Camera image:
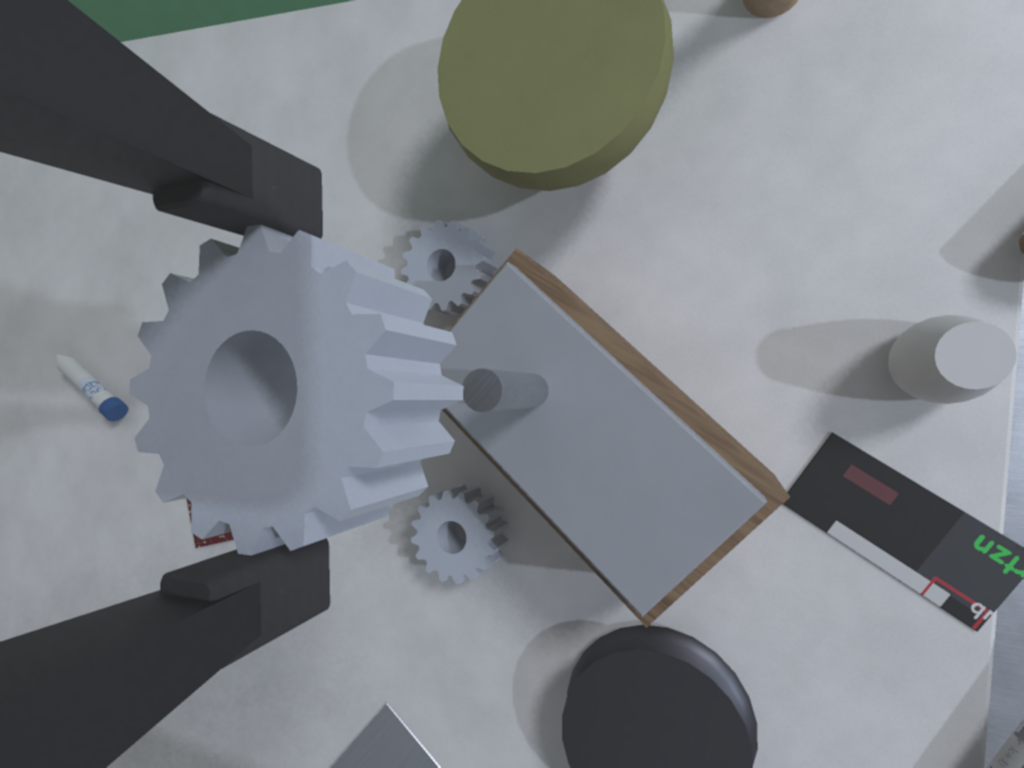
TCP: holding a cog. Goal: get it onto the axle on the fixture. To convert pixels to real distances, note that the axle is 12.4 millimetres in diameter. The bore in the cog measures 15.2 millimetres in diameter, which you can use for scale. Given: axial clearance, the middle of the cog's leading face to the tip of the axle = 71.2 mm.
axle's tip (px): [481, 390]
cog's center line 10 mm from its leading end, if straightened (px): [300, 390]
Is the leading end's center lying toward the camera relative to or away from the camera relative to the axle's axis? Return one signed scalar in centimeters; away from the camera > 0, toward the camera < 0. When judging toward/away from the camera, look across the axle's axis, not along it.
-0.52
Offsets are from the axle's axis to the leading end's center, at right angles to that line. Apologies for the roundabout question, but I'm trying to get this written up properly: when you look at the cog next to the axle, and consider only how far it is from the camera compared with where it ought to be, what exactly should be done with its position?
Move it farther from the camera
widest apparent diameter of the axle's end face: 44 px
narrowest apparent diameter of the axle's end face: 40 px
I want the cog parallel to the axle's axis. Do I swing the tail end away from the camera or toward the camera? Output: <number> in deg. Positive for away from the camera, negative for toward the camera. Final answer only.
+0.4
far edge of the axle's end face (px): [461, 390]
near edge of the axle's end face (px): [502, 390]
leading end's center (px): [342, 391]
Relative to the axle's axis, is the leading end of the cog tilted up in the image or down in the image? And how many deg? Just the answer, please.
0.8° down
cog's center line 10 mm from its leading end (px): [301, 389]
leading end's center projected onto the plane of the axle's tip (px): [499, 391]
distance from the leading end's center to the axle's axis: 0.52 cm
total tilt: 0.9°
